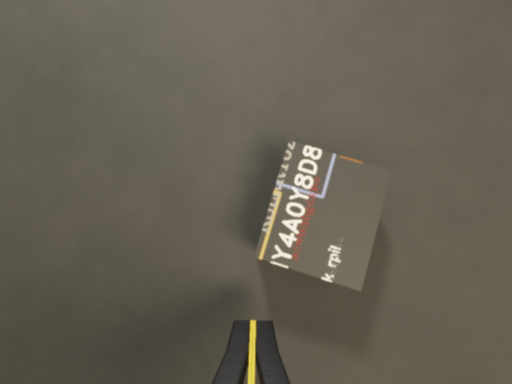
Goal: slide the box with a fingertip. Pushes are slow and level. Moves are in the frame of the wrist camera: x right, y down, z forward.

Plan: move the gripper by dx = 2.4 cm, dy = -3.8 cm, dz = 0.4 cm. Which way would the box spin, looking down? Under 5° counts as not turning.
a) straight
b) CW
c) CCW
a

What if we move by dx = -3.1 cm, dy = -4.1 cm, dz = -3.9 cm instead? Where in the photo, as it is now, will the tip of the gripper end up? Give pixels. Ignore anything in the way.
[169, 269]

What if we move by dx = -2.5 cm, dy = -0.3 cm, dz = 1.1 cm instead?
[209, 311]

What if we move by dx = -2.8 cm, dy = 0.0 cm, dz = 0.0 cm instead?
[200, 326]

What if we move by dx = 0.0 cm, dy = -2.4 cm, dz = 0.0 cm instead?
[253, 281]
